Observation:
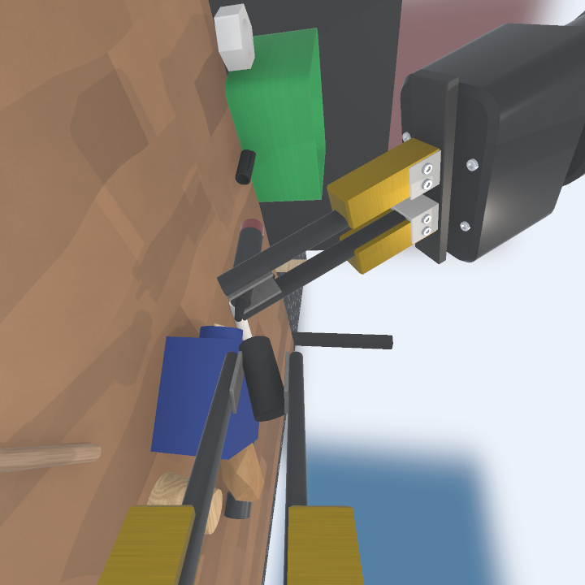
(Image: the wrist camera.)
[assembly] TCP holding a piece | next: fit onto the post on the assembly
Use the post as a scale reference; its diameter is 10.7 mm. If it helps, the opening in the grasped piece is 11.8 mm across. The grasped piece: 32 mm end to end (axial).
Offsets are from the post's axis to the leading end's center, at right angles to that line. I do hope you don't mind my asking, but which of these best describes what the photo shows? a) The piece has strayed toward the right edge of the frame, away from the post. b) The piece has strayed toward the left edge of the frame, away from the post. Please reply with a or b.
a

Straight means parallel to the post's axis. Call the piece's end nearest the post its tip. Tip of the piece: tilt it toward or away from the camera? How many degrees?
Away, 6°

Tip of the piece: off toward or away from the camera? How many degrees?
Toward, 6°

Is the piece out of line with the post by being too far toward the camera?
No

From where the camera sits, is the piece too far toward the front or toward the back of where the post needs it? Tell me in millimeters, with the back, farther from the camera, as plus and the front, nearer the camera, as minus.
+8.7 mm

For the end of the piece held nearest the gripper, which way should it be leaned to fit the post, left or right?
left

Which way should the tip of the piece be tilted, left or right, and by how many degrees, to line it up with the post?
Right, 18 degrees

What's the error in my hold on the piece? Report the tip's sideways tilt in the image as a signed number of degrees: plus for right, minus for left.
-18°
